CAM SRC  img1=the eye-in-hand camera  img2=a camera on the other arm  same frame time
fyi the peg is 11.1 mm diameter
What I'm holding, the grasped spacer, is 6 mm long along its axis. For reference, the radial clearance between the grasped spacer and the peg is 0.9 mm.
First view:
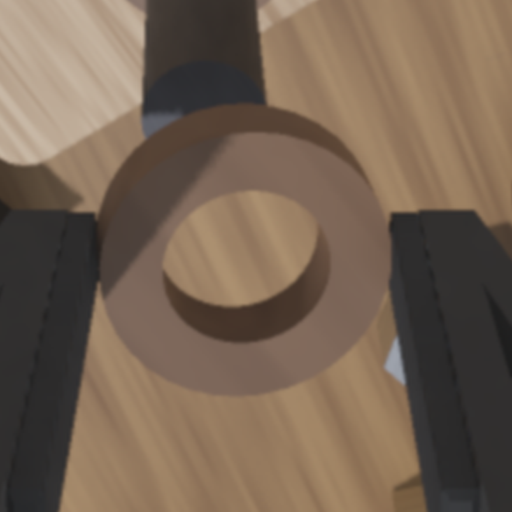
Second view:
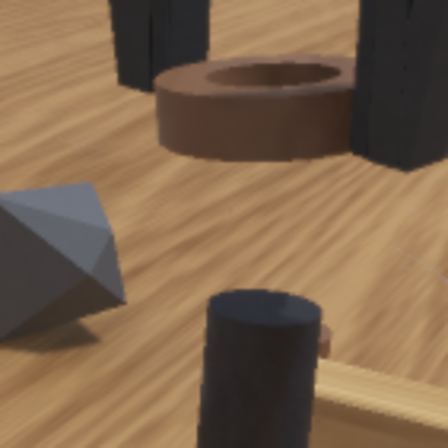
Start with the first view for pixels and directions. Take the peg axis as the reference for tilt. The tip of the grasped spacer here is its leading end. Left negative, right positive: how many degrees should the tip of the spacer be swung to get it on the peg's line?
6°
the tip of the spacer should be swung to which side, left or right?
right
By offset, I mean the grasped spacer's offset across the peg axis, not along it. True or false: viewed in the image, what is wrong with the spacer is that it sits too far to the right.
True
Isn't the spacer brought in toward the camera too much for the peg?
No
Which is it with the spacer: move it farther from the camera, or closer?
Move it closer to the camera, 2.2 mm.
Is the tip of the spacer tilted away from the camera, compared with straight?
Yes
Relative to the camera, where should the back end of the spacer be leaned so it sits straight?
Away from the camera
